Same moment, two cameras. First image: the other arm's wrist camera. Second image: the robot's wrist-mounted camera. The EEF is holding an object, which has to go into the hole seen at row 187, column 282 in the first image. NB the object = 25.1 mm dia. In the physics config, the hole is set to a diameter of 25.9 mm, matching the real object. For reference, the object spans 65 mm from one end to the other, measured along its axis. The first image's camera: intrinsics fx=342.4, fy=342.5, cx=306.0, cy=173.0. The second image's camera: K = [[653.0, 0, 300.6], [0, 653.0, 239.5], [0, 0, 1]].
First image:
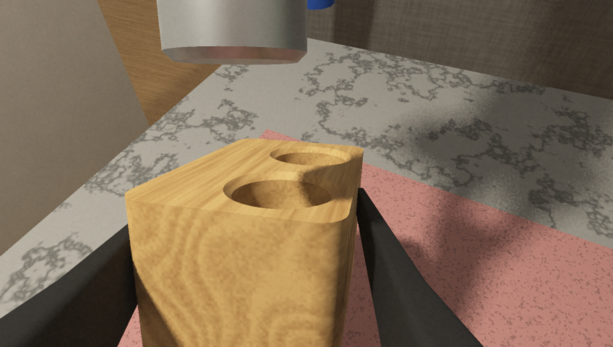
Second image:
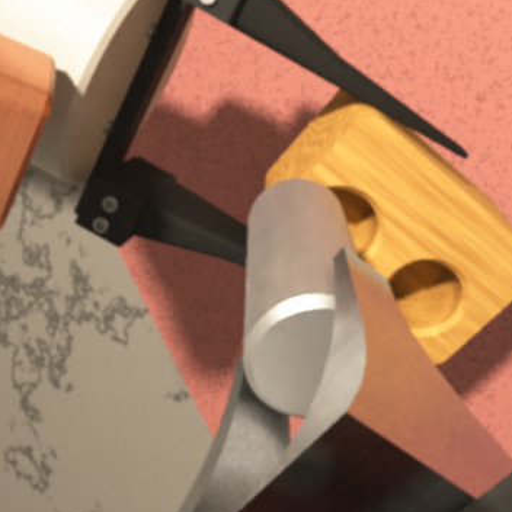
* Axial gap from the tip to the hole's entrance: 30.1 mm
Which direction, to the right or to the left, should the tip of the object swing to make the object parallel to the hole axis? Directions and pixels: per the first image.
Left
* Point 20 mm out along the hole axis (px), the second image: (343, 258)
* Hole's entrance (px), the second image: (337, 230)
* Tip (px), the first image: (237, 62)
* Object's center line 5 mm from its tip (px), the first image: (236, 32)
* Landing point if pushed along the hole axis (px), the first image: (240, 216)
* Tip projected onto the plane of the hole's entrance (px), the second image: (294, 183)
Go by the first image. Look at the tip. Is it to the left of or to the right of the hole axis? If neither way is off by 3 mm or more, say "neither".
Left
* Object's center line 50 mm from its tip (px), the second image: (310, 318)
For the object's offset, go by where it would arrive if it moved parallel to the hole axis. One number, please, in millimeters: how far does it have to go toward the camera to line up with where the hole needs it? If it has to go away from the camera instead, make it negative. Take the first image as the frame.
-18.4 mm
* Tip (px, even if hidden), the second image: (296, 222)
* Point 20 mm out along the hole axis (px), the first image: (283, 109)
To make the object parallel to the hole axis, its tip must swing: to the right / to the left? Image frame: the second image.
Right
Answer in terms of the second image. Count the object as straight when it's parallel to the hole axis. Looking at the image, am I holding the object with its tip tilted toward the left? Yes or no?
Yes
